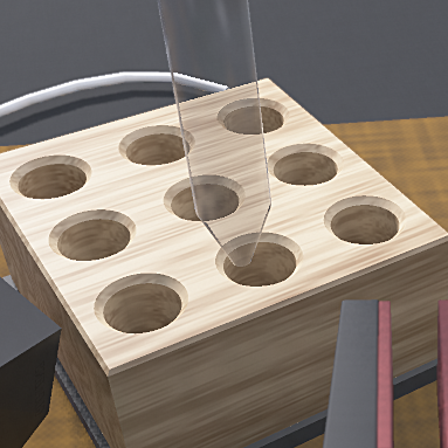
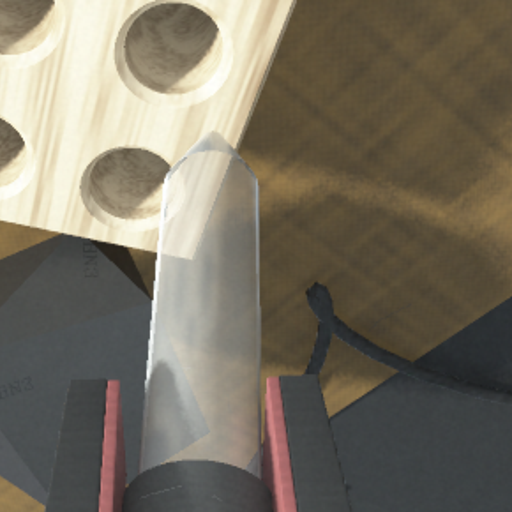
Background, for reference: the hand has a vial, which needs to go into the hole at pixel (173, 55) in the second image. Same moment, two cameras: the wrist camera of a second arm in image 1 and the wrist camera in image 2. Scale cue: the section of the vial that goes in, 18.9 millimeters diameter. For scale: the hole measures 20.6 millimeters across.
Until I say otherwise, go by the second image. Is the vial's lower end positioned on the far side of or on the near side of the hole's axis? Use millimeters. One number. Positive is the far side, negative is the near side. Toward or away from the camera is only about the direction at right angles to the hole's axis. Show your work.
The second image: tip at (212, 140), hole at (173, 55)
The first image: tip at (241, 261), hole at (259, 258)
Let g be the gap along the axis, d the offset away from the second image's camera, and s the offset to the right in the second image
s ≈ 7.4 mm
In the second image it looks 16.8 mm out along the axis: 0.51 g + 0.86 d - 0.03 s = 16.8
In the first image it looks -0.4 mm out along the axis: 0.79 g - 0.42 d - 0.44 s = -0.4
Solving: g = 10.7 mm, d = 13.4 mm
So: 13.4
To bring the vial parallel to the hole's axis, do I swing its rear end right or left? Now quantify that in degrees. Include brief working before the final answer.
Tip at (212, 140)
50 mm back along its center line: (206, 308)
If it were straight, that would be at (222, 309)
The difference has a component of 16.4 px left
At about 5.67 px/mm, that's 16.4 / 5.67 = 2.9 mm
Its rear end leans asin(2.9 / 50) = 3° that way, so its tip points right
So: right, 3°
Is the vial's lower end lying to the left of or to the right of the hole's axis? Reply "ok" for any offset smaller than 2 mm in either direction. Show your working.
Tip at (212, 140), hole at (173, 55)
Gap along the axis ≈ 10.8 mm
Pushed straight in, it lands at (211, 110)
Its miss has a component of 35.0 px right
Scale that way ≈ 4.75 px/mm
Offset = 35.0 / 4.75 = 7.4 mm
So: right
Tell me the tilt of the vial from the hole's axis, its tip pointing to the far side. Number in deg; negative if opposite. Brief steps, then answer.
If it were straight, the vial would be seen about 35° from end-on
It's seen about 35° from end-on
Its rear end leans 35 - 35 = 0°
So: 0
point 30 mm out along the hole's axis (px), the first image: (251, 166)
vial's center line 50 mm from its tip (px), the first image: (215, 80)
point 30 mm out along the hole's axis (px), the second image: (175, 142)
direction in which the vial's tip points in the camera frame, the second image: [0.06, -0.78, 0.63]
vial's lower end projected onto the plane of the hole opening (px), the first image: (245, 293)
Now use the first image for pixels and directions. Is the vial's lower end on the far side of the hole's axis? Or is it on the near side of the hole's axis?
near side
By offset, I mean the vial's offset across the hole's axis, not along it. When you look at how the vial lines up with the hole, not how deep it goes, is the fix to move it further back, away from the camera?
Yes
